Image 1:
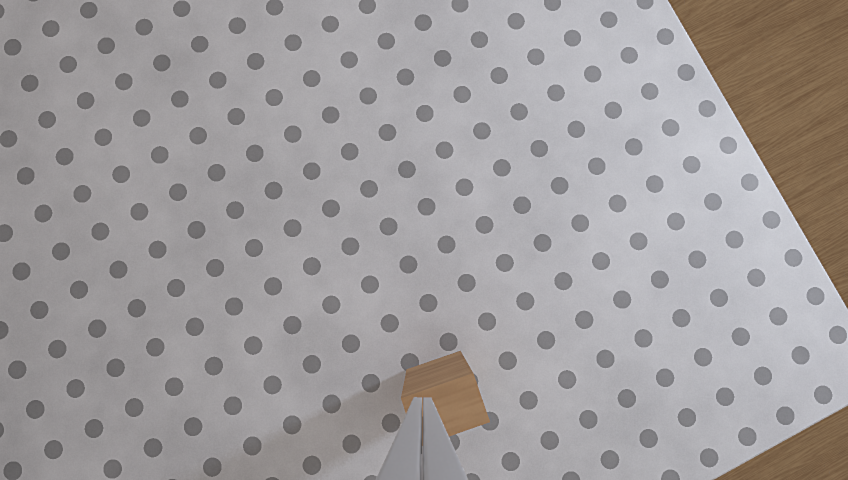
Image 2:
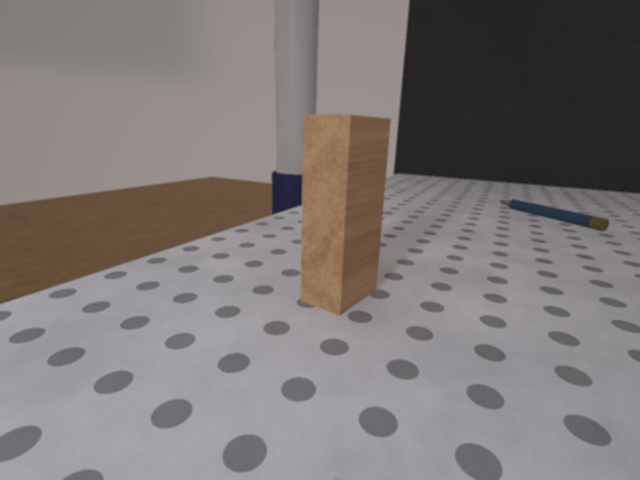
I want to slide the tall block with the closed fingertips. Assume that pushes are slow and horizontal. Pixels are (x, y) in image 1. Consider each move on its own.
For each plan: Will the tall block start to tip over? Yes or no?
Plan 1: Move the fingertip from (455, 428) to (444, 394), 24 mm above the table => No
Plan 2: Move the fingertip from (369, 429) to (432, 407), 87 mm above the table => Yes
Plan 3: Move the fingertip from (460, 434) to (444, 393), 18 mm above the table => No
